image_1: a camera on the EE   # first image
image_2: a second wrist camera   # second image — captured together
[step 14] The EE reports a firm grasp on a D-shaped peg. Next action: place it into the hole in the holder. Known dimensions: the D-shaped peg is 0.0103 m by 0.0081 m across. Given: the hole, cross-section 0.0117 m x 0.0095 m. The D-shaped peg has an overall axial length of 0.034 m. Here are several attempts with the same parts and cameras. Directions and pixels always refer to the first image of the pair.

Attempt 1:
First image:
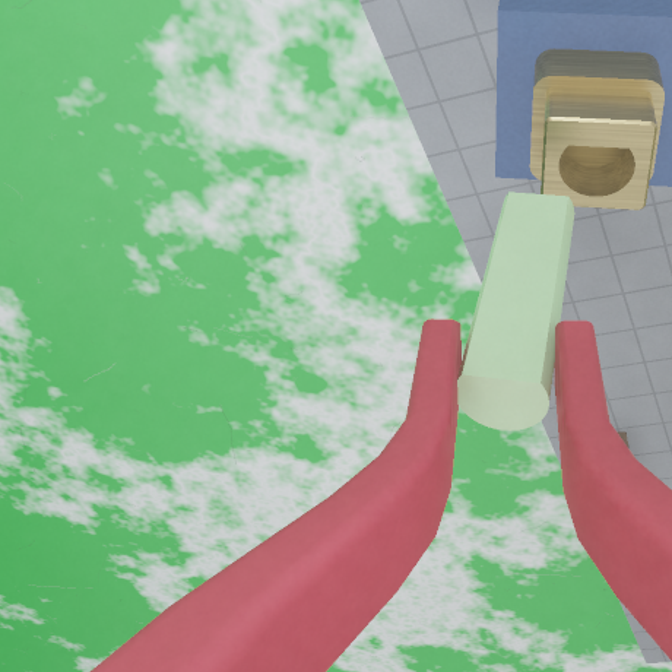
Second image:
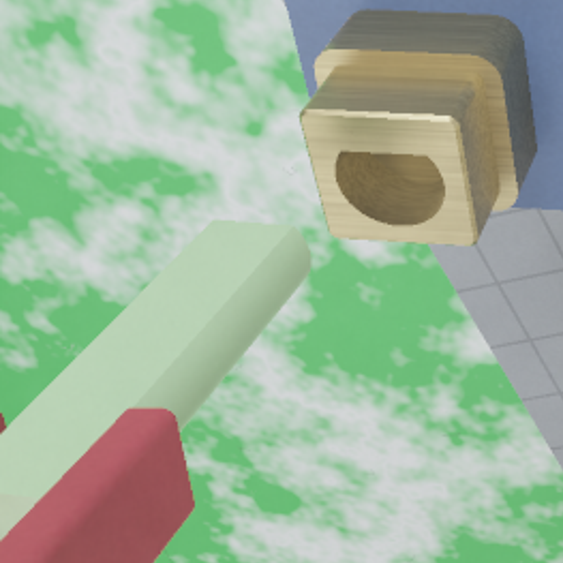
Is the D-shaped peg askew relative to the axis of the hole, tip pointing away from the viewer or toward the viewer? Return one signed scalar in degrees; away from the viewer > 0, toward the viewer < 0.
+3
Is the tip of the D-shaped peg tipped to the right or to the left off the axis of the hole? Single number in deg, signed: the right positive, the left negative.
+5
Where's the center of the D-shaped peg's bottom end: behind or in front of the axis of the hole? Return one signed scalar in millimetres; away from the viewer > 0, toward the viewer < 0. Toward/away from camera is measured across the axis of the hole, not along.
-1
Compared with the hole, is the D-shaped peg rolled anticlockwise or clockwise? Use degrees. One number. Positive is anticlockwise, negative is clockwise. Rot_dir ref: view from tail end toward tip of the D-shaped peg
+2
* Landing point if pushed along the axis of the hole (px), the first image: (540, 163)

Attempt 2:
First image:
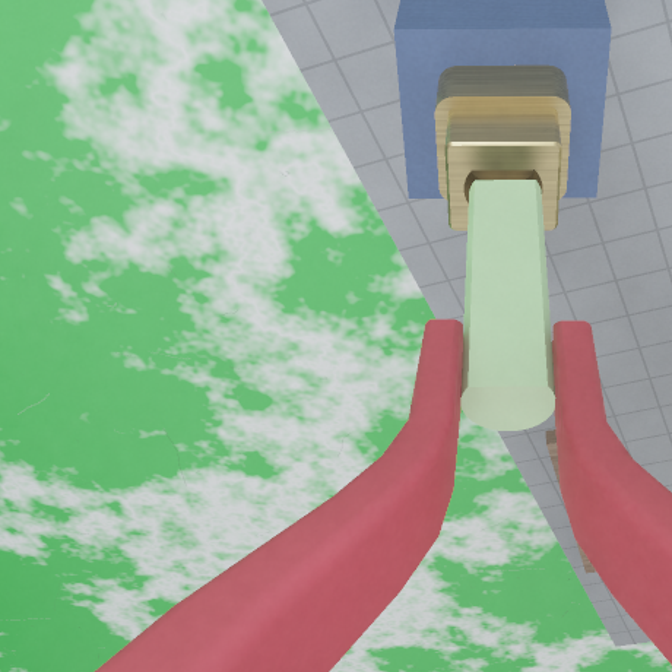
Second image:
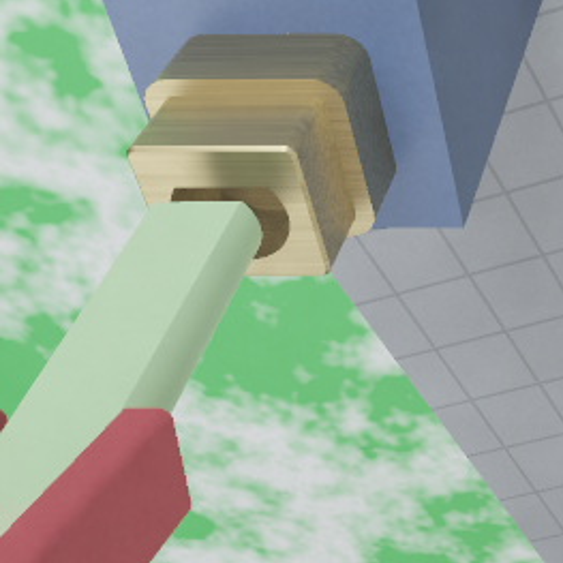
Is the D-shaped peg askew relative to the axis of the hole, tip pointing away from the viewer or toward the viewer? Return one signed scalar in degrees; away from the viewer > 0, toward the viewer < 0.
-2
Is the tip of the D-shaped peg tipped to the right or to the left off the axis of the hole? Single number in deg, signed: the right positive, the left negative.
0
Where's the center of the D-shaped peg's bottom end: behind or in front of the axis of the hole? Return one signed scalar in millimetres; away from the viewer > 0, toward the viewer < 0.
-3
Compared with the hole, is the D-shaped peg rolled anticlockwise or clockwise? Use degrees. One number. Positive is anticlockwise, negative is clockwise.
+1
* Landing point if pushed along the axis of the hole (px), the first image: (505, 175)

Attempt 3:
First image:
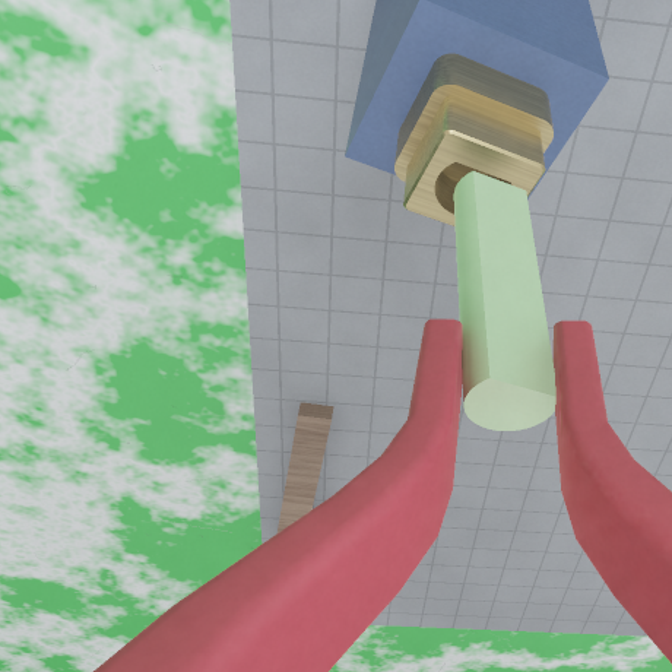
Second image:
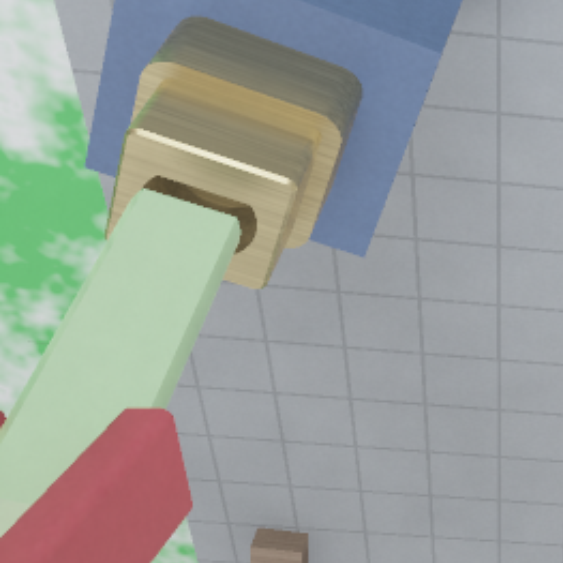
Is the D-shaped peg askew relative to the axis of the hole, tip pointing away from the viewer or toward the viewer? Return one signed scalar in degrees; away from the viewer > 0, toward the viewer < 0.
-1
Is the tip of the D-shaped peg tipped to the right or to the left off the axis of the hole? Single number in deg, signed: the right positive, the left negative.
-3
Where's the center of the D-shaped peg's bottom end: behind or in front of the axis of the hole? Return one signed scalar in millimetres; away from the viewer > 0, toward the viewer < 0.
-4
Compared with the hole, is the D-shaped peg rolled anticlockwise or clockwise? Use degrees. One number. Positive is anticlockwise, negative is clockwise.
-2
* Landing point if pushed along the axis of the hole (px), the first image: (489, 166)

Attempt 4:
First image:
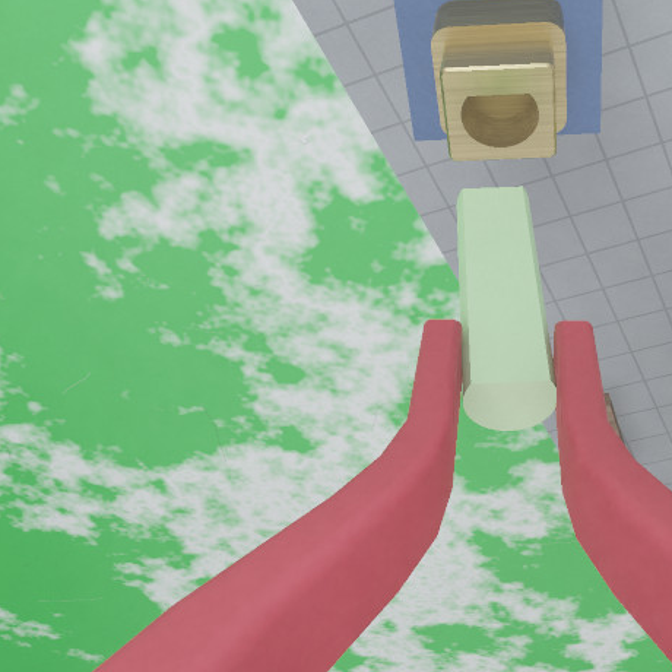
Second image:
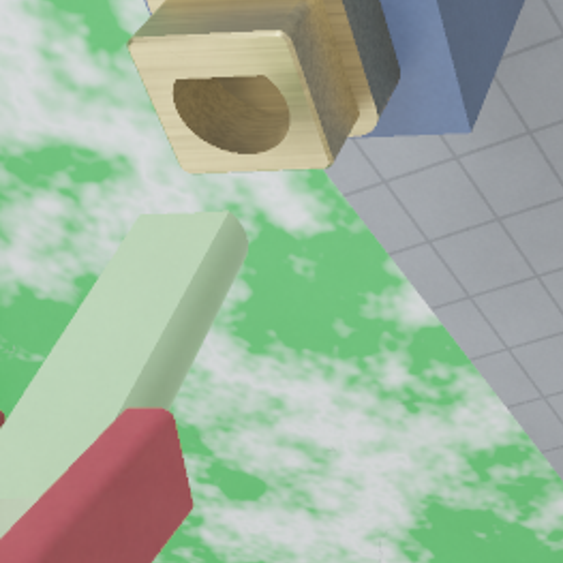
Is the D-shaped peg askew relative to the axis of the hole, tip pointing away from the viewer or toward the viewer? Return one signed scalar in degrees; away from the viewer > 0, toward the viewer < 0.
+2
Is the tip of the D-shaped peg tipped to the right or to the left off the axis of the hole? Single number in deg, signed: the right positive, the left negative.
-4
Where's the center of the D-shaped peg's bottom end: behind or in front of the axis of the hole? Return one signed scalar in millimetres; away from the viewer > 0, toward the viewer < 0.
+7
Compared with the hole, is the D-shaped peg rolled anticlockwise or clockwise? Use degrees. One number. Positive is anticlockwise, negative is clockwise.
-3
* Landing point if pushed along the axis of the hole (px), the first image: (494, 153)

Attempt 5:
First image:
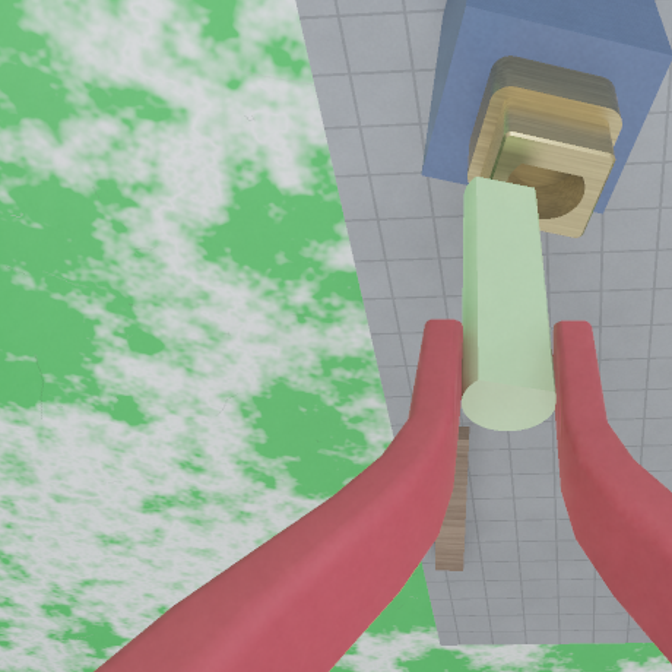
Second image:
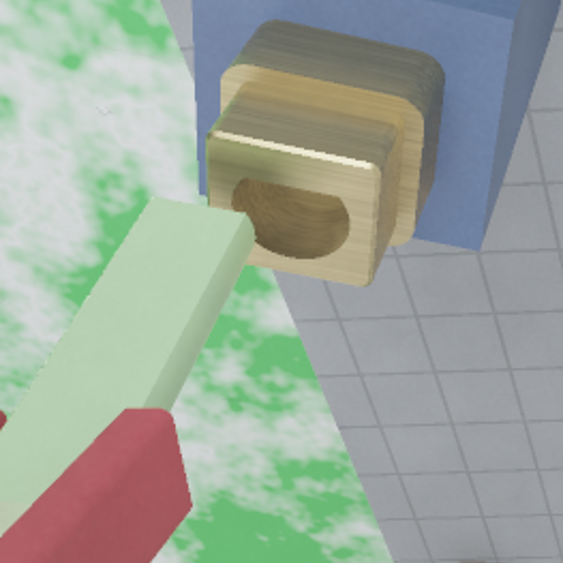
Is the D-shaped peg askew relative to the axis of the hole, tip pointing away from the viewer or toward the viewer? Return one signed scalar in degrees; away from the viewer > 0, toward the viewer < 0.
-1
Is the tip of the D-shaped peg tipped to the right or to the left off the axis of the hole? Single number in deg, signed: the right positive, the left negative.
-2
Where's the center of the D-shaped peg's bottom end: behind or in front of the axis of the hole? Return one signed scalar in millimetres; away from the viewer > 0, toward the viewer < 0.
-2
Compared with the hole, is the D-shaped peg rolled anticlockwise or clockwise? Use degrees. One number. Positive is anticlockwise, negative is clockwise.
-1
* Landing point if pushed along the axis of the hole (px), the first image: (500, 177)
